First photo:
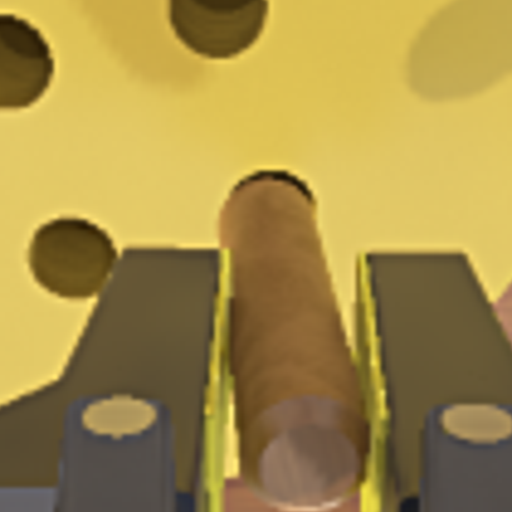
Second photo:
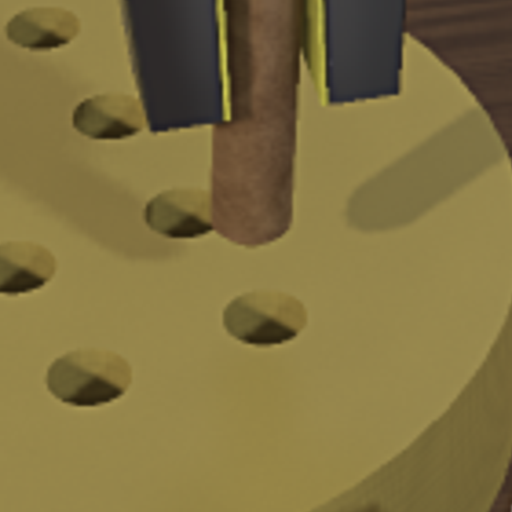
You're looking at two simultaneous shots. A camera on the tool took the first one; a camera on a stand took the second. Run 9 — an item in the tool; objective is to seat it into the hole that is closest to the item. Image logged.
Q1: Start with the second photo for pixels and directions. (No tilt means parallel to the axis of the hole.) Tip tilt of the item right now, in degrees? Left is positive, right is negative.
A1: +3.8°
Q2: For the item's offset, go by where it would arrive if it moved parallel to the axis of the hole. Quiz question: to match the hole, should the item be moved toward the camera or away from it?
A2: Toward it
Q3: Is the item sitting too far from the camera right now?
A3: Yes
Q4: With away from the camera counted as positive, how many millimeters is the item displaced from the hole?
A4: 3.7 mm
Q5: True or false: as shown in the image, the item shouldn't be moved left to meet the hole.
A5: True
